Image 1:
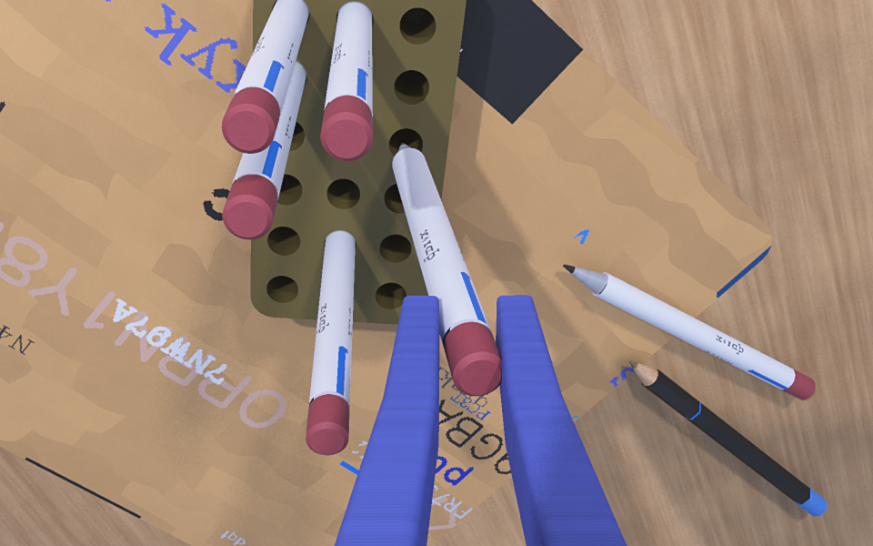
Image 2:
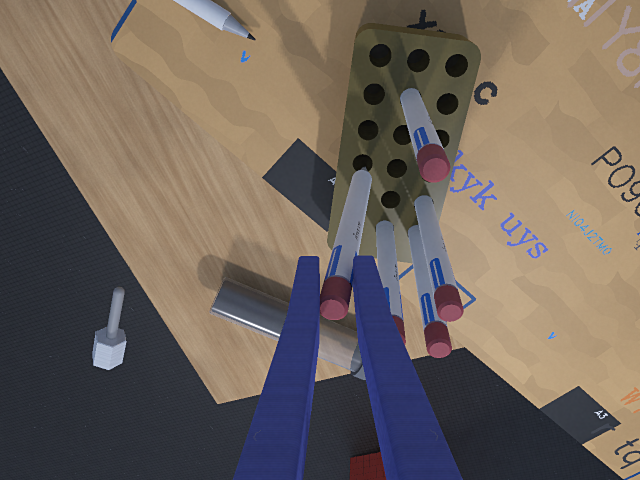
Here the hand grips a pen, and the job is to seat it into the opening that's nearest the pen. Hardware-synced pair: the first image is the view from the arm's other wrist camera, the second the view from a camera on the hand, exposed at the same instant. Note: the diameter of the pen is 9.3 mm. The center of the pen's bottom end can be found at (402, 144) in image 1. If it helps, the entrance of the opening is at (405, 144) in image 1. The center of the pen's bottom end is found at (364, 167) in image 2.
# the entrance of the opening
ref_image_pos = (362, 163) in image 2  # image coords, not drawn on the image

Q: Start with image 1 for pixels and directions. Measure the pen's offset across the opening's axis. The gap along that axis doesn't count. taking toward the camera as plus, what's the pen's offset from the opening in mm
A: +1.0 mm
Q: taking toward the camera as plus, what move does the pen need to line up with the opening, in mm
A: -1.0 mm
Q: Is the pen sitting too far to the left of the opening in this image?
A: Yes
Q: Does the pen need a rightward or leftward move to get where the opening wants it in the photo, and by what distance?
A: Rightward, 1.0 mm
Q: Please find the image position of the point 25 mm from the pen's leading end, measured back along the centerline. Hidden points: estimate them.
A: (413, 176)
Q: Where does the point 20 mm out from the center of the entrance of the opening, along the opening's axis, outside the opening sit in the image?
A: (408, 170)
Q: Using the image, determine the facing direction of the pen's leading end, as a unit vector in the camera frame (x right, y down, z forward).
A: [-0.15, -0.47, 0.87]
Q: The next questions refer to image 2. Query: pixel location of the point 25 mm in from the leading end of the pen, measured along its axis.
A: (360, 186)
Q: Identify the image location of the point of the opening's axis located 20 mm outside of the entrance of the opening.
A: (362, 178)
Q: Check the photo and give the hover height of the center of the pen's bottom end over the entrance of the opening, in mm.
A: 2.0
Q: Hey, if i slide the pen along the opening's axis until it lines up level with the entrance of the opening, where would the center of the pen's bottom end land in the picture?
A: (364, 165)
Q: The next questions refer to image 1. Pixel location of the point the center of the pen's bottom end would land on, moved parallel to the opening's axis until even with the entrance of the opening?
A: (402, 141)
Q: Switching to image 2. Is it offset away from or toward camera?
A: Away
